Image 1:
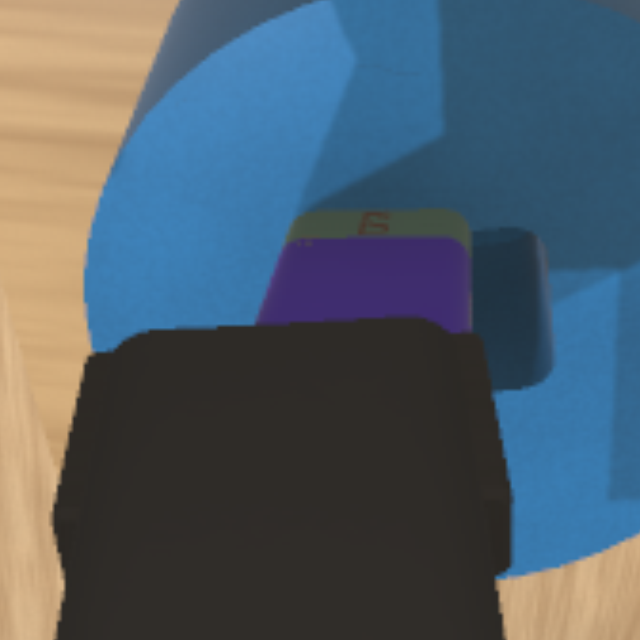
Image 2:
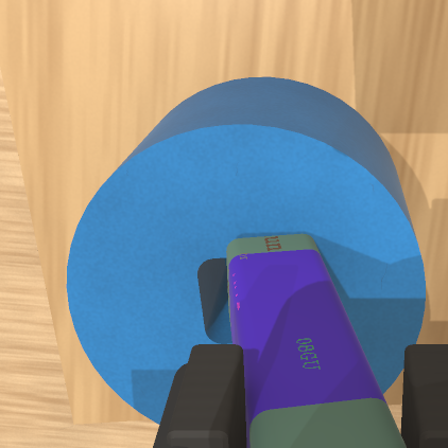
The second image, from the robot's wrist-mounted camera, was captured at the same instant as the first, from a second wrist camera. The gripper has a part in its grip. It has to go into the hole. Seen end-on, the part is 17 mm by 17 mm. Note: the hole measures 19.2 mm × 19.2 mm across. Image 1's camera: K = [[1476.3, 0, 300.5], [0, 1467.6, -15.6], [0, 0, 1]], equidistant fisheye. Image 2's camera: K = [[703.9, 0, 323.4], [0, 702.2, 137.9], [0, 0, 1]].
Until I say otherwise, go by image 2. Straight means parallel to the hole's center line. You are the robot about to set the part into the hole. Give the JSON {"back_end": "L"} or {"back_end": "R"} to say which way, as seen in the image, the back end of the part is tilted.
{"back_end": "R"}
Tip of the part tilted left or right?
Left
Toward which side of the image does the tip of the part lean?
Left
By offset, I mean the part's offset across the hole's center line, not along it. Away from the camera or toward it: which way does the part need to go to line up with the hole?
away
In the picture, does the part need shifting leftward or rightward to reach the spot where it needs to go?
It needs shifting leftward.
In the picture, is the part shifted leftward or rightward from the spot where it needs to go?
It's shifted rightward.
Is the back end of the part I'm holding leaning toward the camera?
Yes.
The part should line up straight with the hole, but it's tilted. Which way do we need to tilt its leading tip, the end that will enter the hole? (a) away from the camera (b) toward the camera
b
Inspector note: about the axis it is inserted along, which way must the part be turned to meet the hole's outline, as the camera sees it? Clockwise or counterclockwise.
counterclockwise
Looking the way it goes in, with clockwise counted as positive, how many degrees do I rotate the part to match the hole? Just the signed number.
-4
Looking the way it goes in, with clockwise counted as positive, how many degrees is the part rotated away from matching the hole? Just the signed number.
+4
